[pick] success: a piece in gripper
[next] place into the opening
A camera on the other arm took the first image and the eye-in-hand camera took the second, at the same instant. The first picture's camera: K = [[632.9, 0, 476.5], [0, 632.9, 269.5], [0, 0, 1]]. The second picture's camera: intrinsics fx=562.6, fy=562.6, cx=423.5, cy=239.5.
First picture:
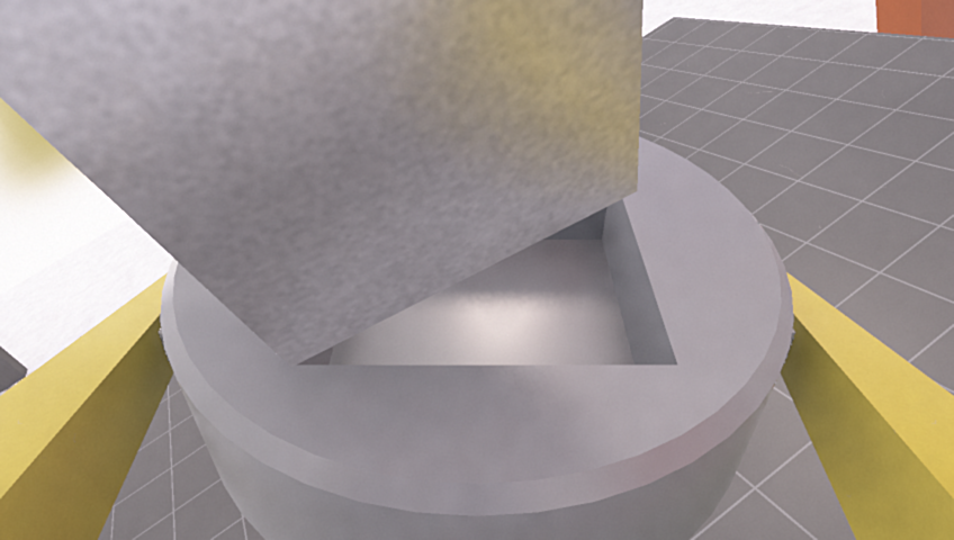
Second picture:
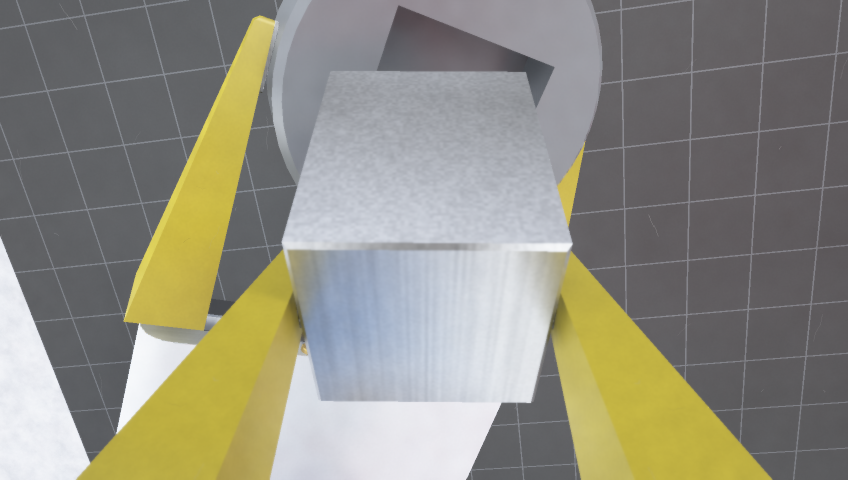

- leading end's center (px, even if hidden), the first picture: x=402, y=160
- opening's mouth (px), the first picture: x=481, y=247
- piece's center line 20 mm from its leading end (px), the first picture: x=349, y=36
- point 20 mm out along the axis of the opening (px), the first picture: x=482, y=132
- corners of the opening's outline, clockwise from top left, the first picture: x=349, y=168, x=612, y=168, x=677, y=364, x=288, y=364
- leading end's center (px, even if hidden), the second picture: x=427, y=151
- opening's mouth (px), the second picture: x=448, y=124
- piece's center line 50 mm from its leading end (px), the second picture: x=426, y=300
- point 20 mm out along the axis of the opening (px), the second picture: x=473, y=148
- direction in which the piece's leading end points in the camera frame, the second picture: [0.01, -0.68, 0.74]
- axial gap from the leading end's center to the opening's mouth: 18.1 mm
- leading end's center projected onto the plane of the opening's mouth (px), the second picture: x=408, y=129
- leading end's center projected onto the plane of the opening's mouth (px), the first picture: x=411, y=266
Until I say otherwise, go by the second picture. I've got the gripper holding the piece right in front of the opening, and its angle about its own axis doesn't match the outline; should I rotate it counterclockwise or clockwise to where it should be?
Rotate it 23° clockwise.
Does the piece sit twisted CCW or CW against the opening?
It sits twisted 23° CCW.
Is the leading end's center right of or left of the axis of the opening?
left
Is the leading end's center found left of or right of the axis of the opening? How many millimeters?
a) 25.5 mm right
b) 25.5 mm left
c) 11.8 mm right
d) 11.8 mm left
d
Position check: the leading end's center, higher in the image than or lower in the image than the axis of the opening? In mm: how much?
lower, 0.3 mm
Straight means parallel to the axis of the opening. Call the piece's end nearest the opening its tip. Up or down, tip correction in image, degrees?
Down 13°
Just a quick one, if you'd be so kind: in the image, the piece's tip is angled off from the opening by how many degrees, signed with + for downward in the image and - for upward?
-13°
